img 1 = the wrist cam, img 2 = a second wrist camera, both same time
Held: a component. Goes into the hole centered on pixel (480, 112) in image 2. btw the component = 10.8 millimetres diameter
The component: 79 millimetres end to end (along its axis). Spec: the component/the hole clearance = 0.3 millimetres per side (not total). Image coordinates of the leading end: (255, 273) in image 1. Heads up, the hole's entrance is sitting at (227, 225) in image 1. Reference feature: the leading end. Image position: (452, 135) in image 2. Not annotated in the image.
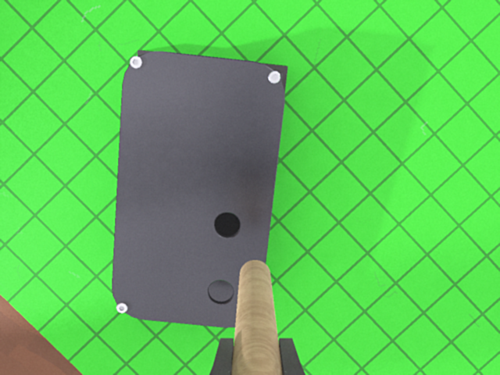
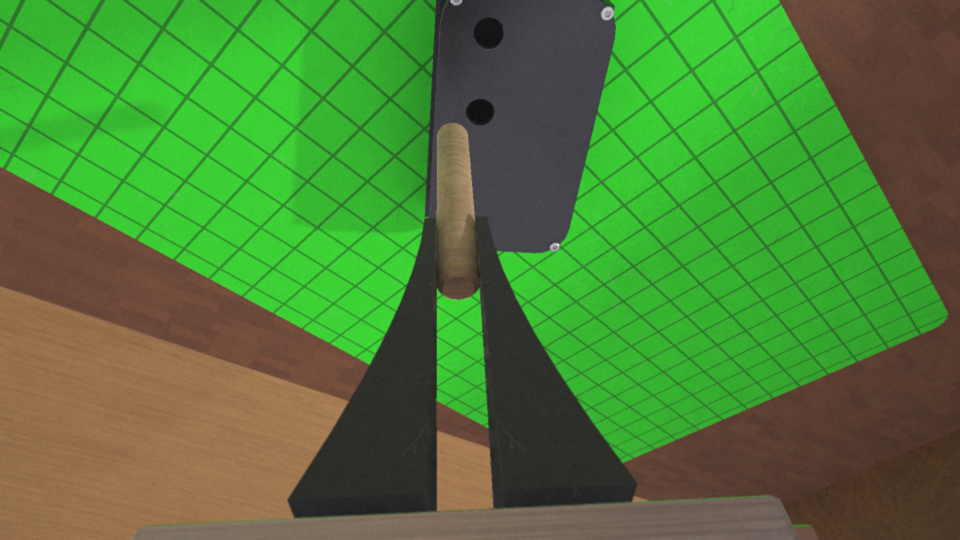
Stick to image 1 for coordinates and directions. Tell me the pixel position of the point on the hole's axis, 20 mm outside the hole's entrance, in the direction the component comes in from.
(224, 239)
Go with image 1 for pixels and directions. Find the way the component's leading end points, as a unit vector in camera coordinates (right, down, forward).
[0.01, -0.14, 0.99]
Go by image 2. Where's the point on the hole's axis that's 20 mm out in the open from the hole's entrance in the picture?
(482, 133)
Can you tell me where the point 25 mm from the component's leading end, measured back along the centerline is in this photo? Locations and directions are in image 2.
(453, 172)
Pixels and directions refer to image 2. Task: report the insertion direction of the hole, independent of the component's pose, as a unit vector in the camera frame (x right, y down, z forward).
[-0.05, -0.61, 0.79]
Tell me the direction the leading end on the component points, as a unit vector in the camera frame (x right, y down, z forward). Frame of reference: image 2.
[-0.06, -0.65, 0.76]
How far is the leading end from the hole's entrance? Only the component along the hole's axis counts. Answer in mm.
37.1 mm
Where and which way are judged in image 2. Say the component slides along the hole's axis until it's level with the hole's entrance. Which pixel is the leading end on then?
(451, 95)
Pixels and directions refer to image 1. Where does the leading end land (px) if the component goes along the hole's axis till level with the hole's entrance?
(254, 241)
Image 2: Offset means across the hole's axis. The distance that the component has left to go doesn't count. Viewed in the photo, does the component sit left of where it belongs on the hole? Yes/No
Yes
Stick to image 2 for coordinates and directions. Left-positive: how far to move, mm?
-11.1 mm
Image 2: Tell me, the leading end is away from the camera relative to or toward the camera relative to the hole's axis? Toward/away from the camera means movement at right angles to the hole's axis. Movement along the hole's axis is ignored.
toward
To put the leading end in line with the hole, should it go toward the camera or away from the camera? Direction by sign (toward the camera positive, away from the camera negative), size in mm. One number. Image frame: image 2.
-8.1
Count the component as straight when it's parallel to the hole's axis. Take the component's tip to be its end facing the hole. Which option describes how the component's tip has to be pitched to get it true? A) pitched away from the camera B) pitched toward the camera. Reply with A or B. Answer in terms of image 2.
A
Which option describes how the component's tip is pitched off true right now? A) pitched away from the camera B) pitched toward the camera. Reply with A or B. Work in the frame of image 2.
B
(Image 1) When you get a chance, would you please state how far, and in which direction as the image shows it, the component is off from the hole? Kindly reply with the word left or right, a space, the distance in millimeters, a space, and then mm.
right 12.1 mm
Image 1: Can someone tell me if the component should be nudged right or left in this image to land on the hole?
It should be nudged left.
